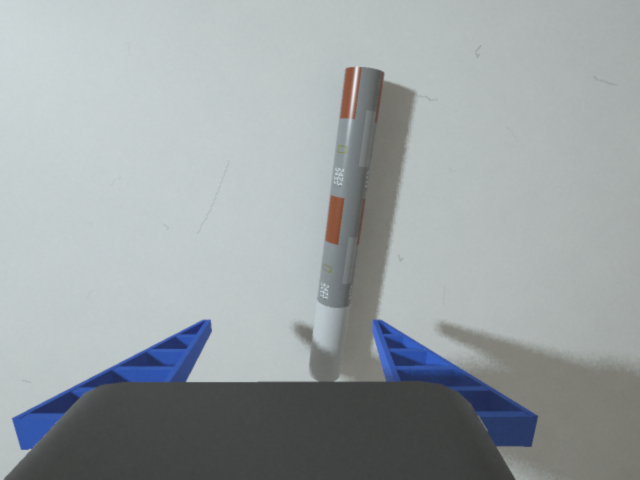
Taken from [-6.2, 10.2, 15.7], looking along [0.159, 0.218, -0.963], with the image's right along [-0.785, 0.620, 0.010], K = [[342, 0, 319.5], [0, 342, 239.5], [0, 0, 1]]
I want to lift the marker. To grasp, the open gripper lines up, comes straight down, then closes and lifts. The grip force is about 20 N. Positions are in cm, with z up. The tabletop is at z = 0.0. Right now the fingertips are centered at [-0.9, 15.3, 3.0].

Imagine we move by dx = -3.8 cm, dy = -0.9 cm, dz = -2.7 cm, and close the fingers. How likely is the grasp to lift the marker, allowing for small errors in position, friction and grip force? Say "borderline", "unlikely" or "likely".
likely

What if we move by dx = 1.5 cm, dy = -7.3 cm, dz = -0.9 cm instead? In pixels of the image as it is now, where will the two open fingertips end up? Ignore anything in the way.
[64, 206] and [232, 206]

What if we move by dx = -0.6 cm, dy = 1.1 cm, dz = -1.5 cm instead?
[247, 318] and [392, 318]

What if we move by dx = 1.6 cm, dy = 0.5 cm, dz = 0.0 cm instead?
[191, 355] and [348, 354]
